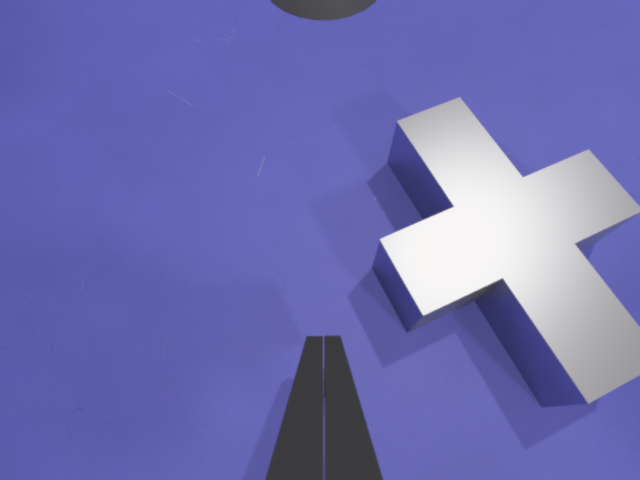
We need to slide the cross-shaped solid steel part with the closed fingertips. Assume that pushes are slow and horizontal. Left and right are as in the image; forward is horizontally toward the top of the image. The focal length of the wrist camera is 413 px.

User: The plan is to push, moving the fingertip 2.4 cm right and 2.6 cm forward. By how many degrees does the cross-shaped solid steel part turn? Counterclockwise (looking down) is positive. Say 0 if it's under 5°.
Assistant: -12

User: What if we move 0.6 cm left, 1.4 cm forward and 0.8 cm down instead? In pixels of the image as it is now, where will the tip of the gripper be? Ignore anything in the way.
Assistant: (299, 305)

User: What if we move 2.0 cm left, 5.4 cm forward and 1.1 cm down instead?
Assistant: (257, 181)
